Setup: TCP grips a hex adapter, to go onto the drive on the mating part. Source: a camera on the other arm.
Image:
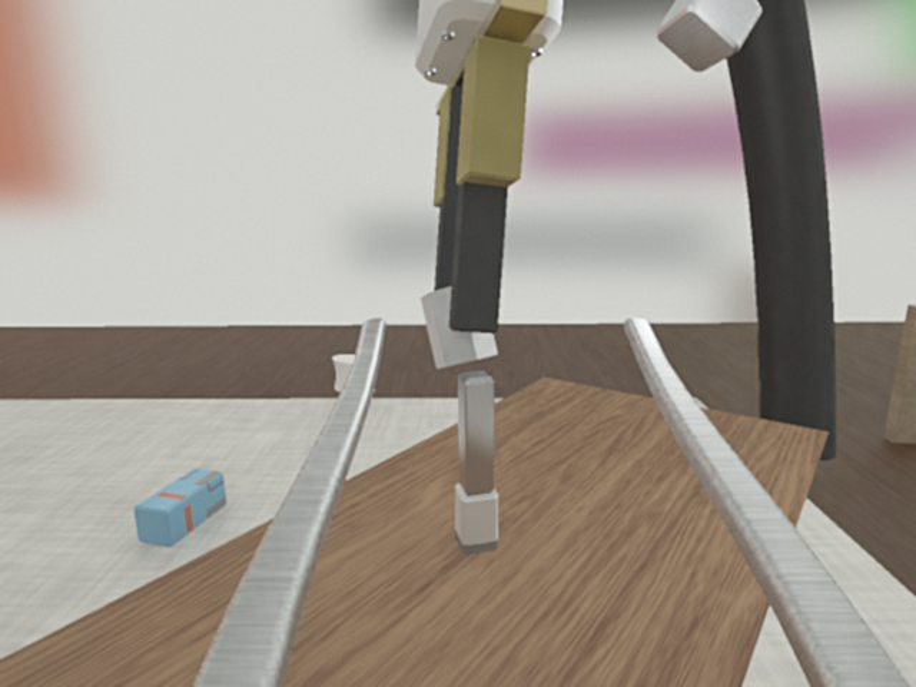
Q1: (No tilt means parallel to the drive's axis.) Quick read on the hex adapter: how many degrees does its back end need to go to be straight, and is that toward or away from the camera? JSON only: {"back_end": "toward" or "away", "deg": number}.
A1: {"back_end": "toward", "deg": 15}
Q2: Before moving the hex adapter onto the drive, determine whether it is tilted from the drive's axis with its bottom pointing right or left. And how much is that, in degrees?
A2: right, 13°
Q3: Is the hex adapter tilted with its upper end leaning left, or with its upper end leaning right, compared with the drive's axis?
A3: left
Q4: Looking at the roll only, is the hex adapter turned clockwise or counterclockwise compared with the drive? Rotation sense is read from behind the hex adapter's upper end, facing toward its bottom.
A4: counterclockwise
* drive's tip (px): (475, 374)
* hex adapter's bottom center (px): (466, 361)
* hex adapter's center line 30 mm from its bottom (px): (450, 292)
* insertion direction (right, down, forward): [0.01, 0.97, 0.25]
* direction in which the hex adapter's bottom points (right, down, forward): [0.23, 0.97, -0.02]
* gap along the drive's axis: 4 mm
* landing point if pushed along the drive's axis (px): (467, 371)
